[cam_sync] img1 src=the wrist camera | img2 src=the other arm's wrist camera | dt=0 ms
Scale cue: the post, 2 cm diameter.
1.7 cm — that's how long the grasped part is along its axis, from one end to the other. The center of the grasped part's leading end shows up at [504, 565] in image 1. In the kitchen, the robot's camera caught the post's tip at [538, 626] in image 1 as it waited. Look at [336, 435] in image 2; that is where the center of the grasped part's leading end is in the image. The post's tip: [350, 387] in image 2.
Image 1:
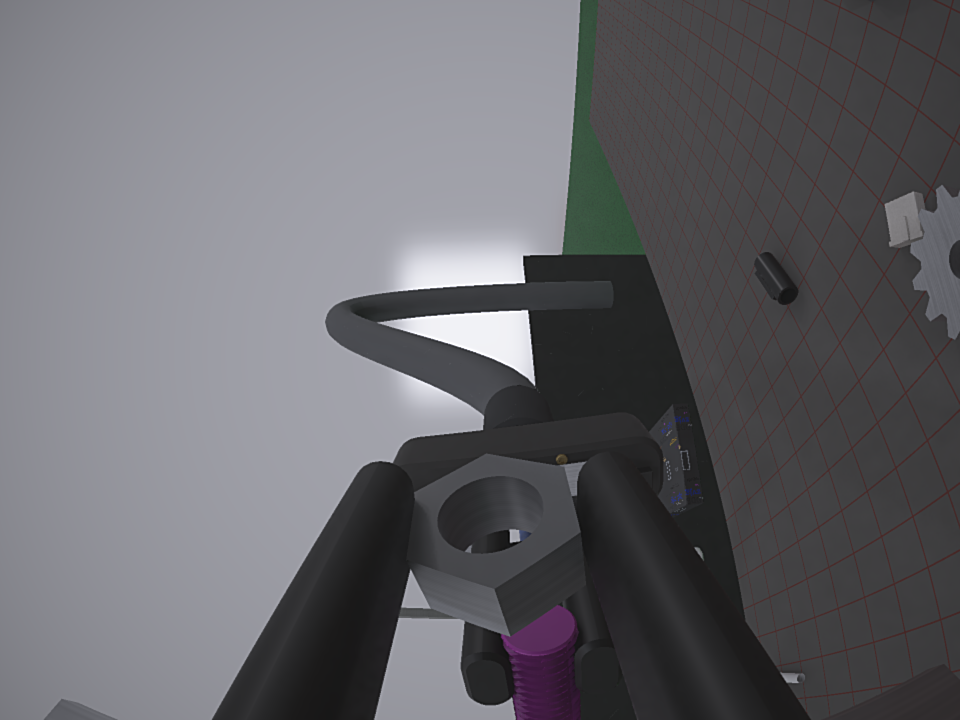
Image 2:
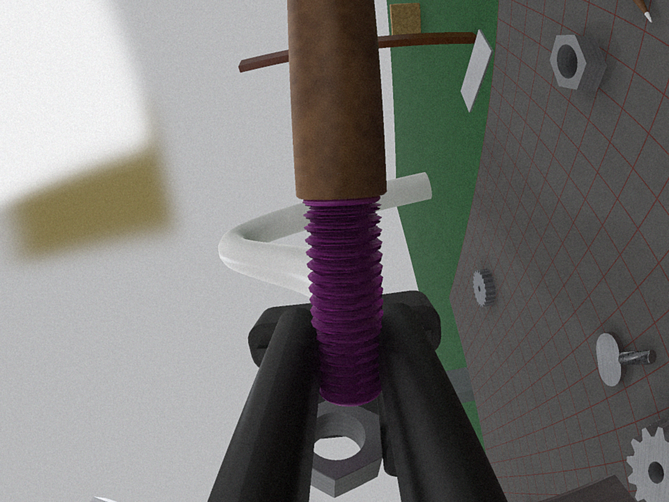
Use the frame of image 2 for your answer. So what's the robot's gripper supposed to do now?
Swing the grasped part's back end 3° to the right and 14° toward the viewer, pivoting on its leading end. Move the grasped part 5.6 mm to the right and 6.4 mm toward the viewer. Then slide it straight on.
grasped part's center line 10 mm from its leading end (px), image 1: [496, 535]
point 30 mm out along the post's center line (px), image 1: [528, 532]
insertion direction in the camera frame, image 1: [0.13, 0.97, 0.21]
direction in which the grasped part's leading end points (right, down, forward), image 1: [0.20, 0.87, 0.44]
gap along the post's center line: 26.2 mm
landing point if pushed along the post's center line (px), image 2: [331, 377]
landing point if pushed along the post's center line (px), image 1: [516, 645]
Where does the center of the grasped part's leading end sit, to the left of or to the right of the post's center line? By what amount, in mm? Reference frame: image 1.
6.0 mm left
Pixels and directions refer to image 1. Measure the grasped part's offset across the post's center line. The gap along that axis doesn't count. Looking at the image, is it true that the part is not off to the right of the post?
Yes
